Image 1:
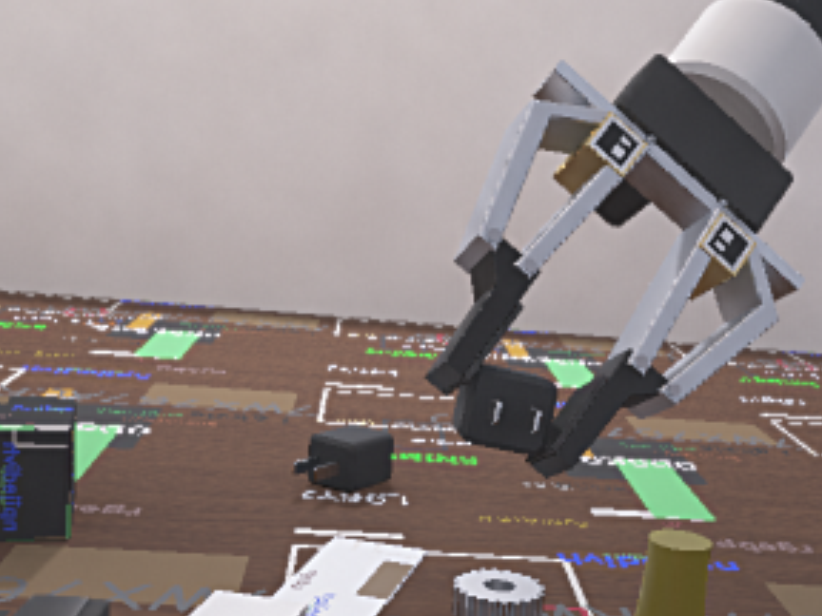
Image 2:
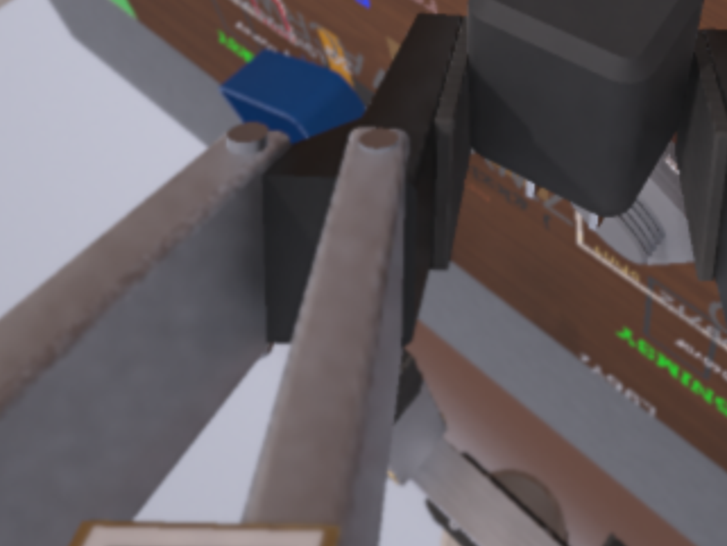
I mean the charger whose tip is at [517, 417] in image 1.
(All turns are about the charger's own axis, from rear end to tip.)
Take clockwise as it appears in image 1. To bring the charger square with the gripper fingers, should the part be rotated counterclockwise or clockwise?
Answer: clockwise
